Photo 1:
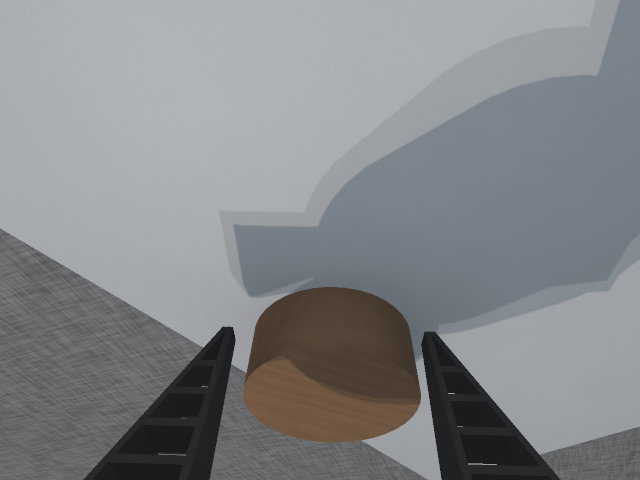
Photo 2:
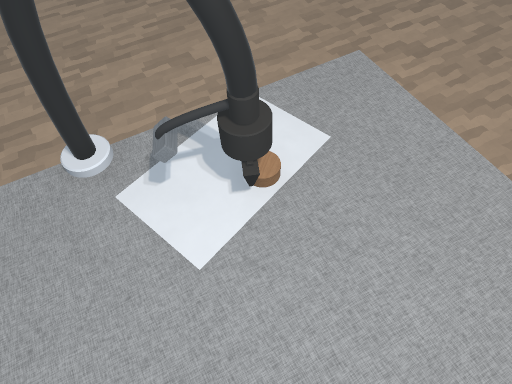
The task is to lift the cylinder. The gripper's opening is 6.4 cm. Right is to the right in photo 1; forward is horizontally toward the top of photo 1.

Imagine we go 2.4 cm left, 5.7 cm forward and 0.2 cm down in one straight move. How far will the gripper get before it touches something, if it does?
All the way
